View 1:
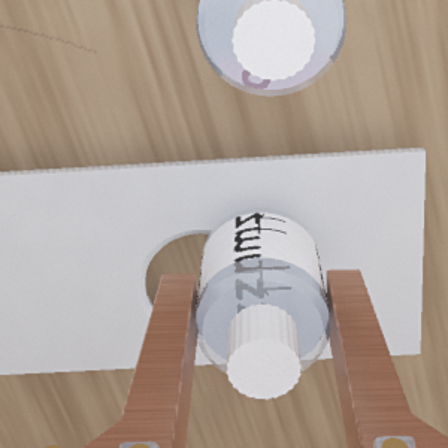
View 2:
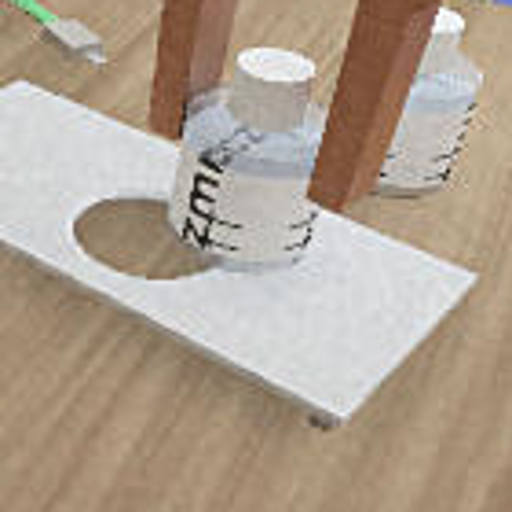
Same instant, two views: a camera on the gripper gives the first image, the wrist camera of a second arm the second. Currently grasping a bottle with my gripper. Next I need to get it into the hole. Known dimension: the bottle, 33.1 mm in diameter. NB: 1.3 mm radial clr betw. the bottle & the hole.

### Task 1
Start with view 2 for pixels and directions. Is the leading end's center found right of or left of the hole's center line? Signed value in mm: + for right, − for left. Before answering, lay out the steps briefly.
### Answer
Leading end at (235, 237), hole at (147, 231)
Gap along the axis ≈ 1.4 mm
Pushed straight in, it lands at (234, 242)
Its miss has a component of 87.7 px right
Scale that way ≈ 4.29 px/mm
Offset = 87.7 / 4.29 = 20.4 mm
Final answer: 20.4
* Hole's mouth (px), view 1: (204, 288)
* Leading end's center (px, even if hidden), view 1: (260, 255)
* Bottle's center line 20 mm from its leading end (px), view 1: (261, 298)
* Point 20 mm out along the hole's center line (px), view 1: (199, 333)
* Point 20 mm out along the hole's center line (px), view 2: (160, 159)
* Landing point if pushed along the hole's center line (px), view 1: (260, 252)
